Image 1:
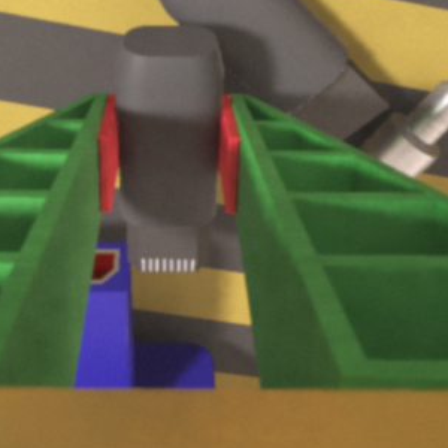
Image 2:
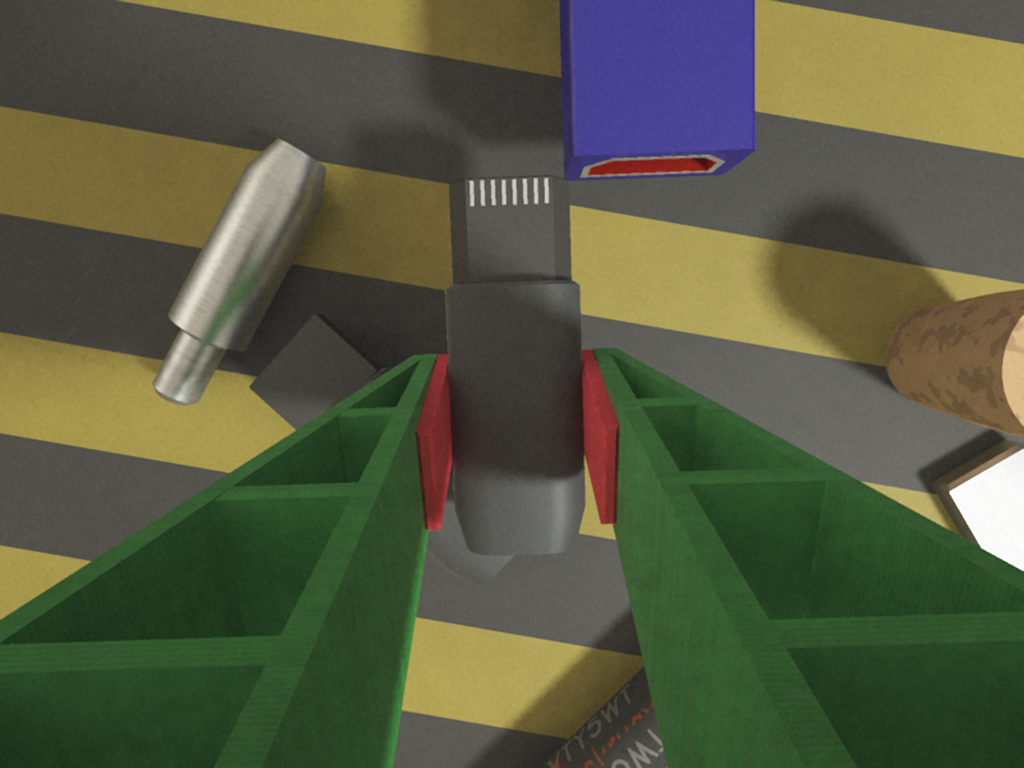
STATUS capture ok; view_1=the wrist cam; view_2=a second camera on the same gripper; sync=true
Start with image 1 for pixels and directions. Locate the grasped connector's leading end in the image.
(168, 259)

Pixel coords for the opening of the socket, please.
(72, 266)

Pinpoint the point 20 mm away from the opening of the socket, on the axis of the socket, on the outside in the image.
(66, 197)

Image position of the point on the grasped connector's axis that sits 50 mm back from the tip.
(169, 65)

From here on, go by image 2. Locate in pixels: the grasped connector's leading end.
(508, 182)

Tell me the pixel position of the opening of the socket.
(652, 166)

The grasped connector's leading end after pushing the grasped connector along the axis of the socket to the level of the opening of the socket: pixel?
(508, 173)

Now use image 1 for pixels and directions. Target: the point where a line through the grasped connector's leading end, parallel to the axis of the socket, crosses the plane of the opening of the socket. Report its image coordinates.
(168, 263)
